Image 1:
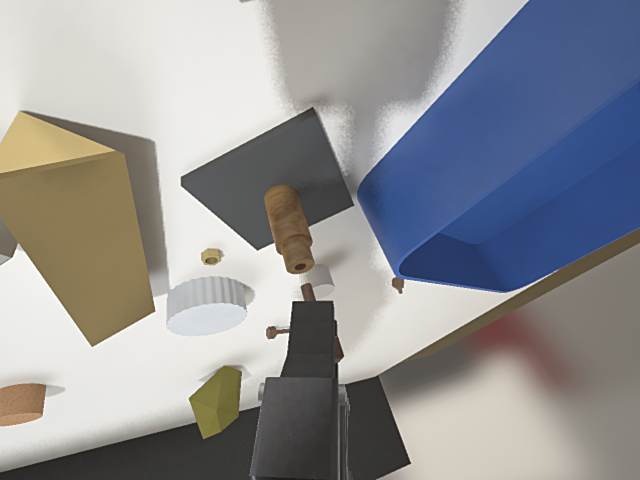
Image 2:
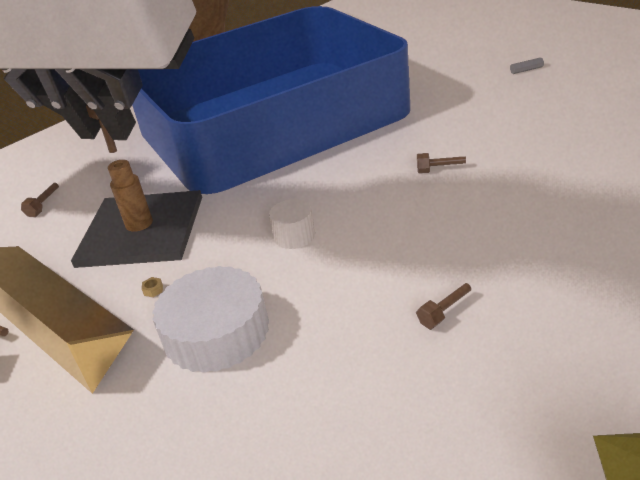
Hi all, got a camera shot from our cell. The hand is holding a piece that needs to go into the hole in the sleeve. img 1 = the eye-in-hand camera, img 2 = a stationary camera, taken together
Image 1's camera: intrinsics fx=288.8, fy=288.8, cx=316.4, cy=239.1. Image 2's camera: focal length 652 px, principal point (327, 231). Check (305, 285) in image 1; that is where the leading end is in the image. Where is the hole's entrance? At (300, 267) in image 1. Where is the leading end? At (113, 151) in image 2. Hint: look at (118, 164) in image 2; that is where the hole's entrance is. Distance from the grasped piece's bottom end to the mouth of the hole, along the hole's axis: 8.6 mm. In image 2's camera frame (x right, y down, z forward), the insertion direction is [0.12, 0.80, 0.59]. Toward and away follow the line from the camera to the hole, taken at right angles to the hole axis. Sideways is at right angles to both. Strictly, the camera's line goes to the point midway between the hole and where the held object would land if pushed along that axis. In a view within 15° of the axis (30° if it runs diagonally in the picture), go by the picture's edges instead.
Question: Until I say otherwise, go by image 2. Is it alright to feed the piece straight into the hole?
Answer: Yes. It's lined up and straight, so slide it straight in.
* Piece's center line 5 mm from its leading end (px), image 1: (309, 297)
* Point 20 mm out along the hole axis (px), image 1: (314, 313)
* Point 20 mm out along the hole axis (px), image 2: (106, 132)
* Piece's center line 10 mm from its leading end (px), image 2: (107, 134)
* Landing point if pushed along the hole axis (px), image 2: (118, 164)
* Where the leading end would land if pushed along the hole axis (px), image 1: (300, 267)
